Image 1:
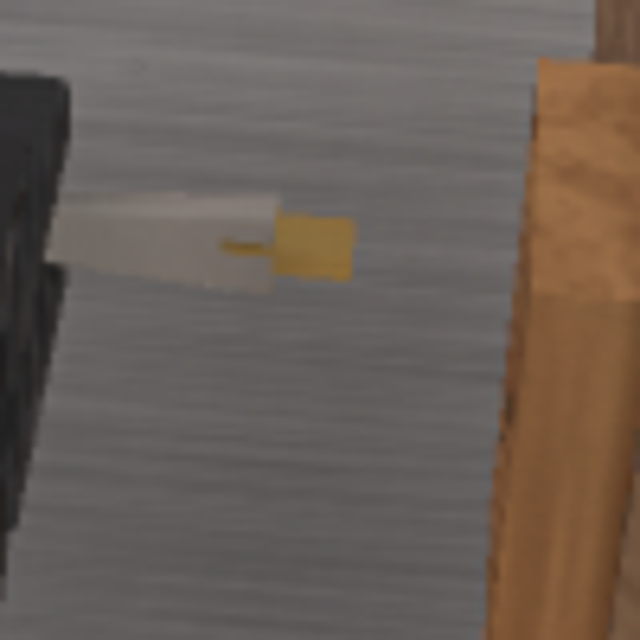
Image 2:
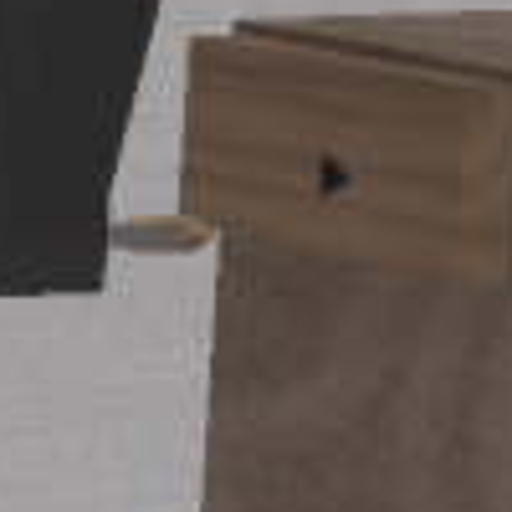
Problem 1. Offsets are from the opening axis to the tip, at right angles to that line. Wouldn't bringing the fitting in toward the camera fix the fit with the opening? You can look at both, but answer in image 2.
Yes

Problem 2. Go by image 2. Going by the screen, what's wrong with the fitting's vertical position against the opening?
It's low

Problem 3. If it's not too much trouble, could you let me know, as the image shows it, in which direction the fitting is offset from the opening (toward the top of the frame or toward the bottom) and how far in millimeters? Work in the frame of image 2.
Toward the bottom of the frame, 4.8 mm
